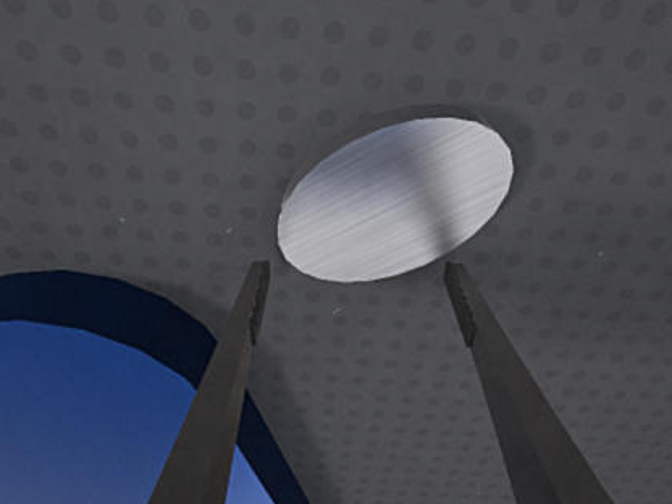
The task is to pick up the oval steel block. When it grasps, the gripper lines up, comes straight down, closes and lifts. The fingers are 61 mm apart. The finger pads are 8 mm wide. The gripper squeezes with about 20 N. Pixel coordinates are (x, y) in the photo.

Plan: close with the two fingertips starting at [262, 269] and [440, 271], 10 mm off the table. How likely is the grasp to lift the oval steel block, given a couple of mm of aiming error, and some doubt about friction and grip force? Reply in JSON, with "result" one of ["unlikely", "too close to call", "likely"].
{"result": "unlikely"}
